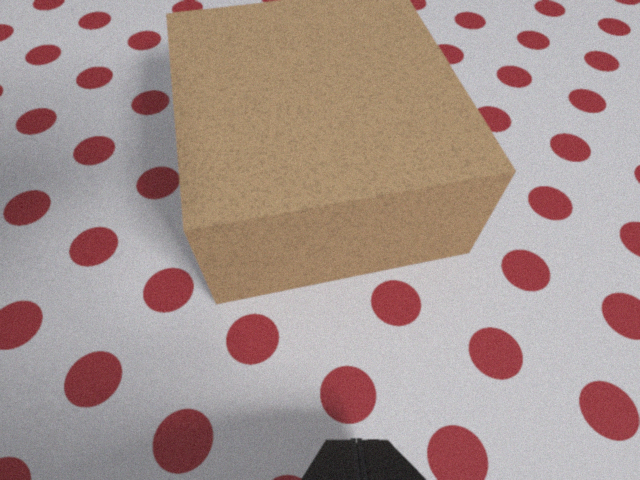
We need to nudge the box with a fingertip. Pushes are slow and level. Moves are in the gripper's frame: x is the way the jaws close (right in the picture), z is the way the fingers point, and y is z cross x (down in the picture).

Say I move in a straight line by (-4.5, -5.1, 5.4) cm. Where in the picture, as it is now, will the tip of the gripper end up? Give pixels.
(208, 199)

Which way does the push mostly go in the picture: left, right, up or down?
up

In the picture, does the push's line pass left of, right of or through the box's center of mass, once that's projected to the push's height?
Left of it

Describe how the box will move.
It slides, and turns clockwise by about 25° (seen from above).
